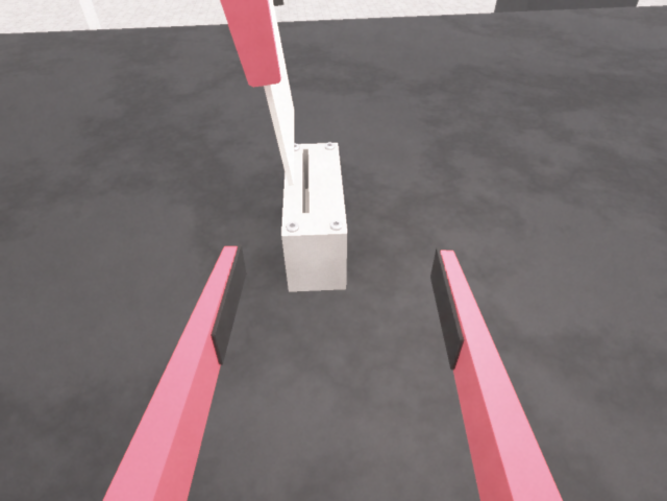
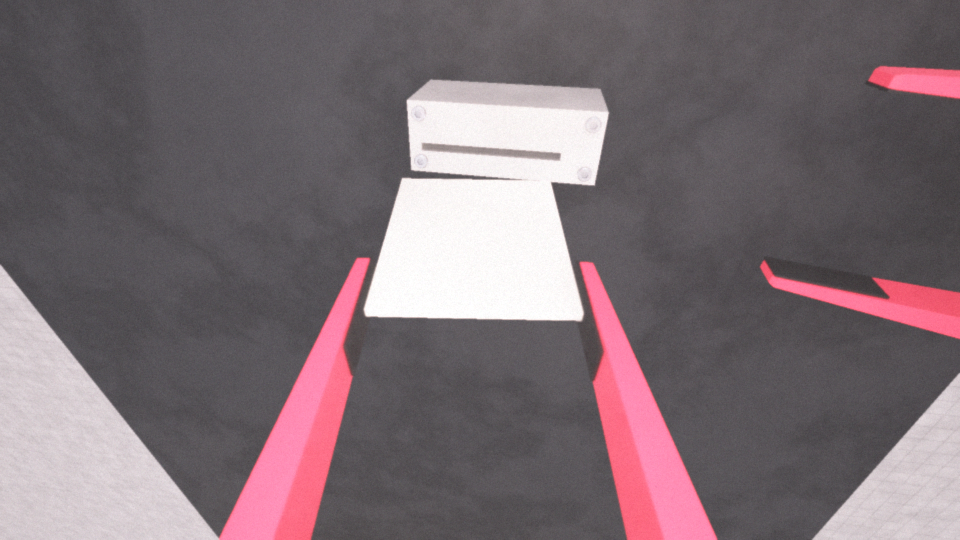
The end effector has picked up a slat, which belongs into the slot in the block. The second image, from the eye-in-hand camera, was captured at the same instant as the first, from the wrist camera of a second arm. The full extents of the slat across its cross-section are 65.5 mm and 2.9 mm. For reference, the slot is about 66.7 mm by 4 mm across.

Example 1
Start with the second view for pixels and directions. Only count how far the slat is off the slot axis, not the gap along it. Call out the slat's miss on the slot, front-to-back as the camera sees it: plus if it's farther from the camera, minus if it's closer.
+7.6 mm
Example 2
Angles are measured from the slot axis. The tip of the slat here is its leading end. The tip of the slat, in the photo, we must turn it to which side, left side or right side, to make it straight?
right
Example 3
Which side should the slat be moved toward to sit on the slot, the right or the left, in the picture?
right
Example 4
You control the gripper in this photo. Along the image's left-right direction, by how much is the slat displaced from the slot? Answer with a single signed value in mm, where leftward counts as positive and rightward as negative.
+0.8 mm
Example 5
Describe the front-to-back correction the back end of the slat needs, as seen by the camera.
Leaning toward the camera
